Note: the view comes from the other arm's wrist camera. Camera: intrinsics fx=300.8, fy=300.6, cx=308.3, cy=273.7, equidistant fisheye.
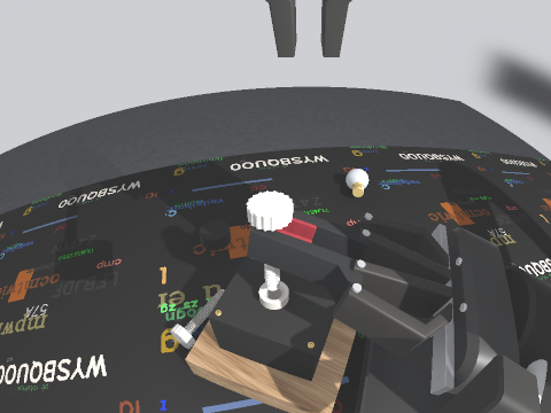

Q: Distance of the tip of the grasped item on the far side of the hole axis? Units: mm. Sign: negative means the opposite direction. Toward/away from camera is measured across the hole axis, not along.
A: -1
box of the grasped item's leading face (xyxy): [265, 279, 280, 291]
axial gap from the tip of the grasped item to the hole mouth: 8 mm
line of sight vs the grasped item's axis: 40 degrees
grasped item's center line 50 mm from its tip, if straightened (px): x=270, y=226
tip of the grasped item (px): x=272, y=285
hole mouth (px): x=273, y=291
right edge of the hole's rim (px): x=281, y=291
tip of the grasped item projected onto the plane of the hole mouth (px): x=273, y=293
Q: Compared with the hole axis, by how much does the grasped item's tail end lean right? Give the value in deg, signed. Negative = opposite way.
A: 0
